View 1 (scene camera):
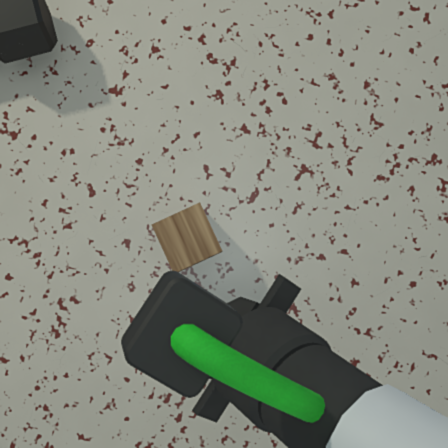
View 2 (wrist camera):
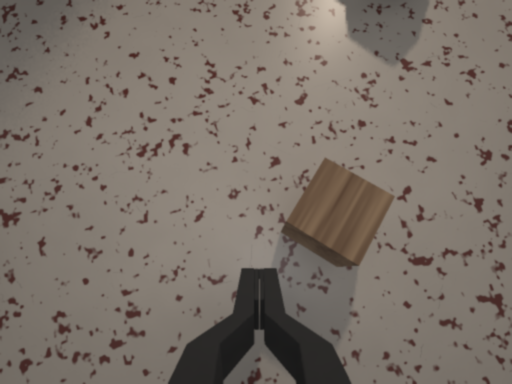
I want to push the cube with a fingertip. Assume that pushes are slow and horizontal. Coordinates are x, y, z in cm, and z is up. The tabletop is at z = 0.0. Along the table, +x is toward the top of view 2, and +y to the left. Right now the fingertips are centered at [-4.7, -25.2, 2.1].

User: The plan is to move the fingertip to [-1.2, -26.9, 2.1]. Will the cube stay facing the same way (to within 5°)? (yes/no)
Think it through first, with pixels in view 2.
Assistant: The push goes from [259, 283] to [294, 208].
In view 2, it goes mostly up.
The center of mass is at [331, 216].
The push's line passes left of the center of mass.
Pushing up, left of the center of mass, turns it clockwise.
Answer: no

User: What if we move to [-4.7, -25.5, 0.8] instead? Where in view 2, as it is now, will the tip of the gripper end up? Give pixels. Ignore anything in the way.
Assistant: [264, 282]

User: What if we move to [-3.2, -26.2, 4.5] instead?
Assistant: [283, 246]
